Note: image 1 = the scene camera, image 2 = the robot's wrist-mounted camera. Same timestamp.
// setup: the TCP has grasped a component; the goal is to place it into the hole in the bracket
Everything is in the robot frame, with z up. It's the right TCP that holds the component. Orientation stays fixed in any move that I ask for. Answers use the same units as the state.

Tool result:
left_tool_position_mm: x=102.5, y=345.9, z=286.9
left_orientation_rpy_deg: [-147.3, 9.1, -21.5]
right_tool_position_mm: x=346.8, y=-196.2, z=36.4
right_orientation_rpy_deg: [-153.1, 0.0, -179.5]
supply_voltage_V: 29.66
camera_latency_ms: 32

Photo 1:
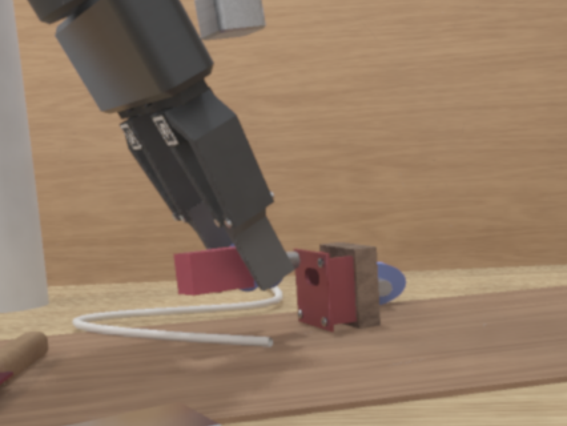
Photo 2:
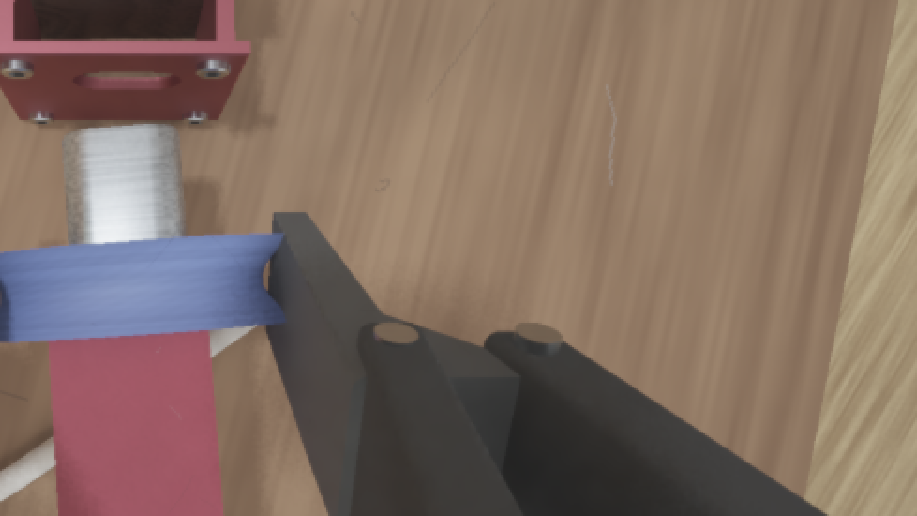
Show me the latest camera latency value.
32 ms
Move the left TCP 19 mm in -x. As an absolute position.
x=83.5, y=345.9, z=286.9
